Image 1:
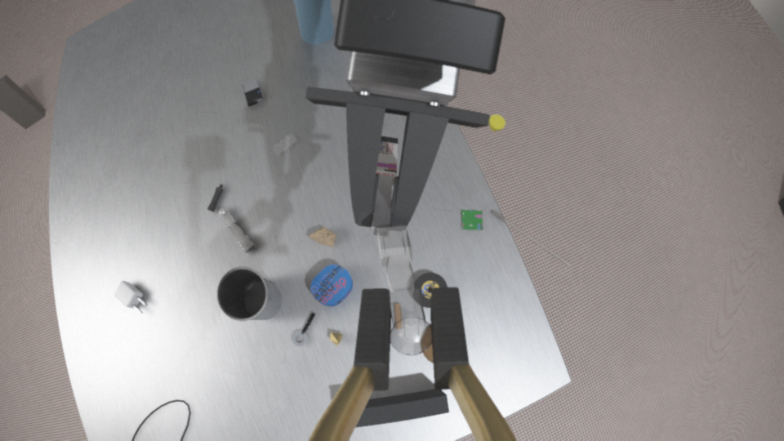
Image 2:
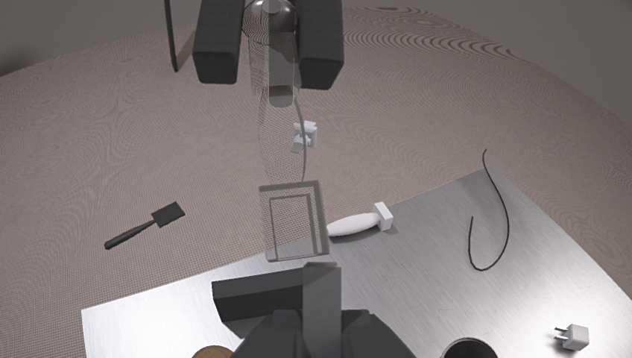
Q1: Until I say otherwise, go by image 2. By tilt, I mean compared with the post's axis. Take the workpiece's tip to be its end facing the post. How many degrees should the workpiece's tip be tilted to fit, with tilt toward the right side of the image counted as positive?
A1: -8°

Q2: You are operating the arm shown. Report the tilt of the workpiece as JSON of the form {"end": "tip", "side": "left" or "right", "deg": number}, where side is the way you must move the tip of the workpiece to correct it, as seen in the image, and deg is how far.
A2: {"end": "tip", "side": "left", "deg": 8}

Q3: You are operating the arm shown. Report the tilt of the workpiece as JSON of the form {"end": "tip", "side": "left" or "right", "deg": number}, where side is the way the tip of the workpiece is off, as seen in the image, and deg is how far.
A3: {"end": "tip", "side": "right", "deg": 8}

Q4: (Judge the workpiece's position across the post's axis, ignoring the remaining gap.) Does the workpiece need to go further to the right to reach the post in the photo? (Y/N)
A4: Y

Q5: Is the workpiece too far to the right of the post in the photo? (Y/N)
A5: N

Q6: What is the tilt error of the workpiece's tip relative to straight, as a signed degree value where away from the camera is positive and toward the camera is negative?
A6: +2°
